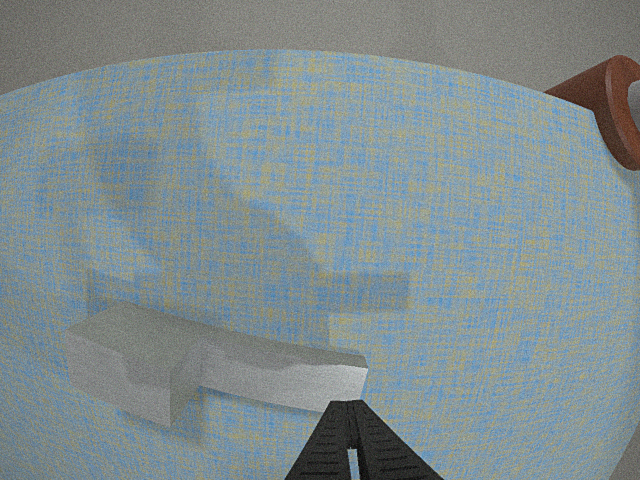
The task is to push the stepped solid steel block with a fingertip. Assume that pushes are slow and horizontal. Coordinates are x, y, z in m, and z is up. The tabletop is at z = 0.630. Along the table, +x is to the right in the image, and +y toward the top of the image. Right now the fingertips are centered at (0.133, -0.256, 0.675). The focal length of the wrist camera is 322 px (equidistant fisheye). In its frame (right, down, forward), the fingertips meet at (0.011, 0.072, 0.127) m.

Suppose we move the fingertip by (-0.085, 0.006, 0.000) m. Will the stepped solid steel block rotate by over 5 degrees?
No

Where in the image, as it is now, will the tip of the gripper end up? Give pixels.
(162, 382)

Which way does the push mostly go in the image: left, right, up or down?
left

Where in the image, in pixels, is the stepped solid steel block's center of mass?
(181, 362)

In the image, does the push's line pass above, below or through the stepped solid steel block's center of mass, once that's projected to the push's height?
Through it

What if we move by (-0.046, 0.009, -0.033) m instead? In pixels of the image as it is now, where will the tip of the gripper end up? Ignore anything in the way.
(253, 354)

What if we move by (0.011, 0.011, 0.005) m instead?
(375, 389)

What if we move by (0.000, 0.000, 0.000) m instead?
(346, 405)
